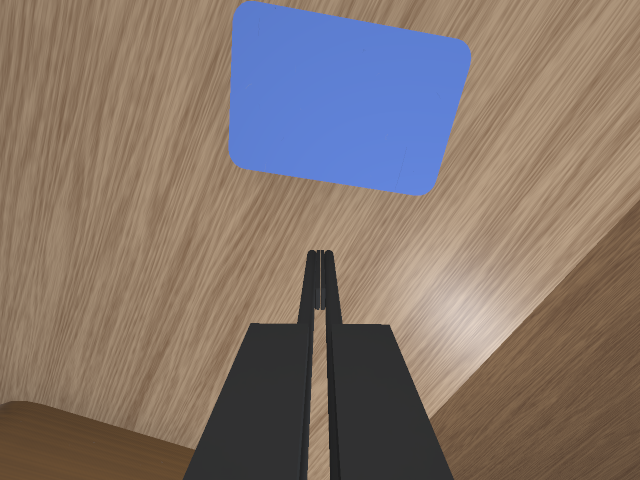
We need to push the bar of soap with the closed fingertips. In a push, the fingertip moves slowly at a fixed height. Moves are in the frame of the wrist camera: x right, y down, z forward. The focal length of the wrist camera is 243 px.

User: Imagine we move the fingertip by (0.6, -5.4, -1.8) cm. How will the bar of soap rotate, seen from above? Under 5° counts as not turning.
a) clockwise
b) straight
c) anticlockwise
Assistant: b

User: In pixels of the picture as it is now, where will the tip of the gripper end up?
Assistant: (334, 143)

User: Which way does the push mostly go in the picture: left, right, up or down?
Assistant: up

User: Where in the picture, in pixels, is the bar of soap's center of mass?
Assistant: (340, 114)

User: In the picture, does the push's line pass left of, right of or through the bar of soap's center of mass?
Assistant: Through it

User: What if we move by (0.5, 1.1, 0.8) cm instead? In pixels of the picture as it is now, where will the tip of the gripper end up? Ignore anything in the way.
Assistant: (328, 276)
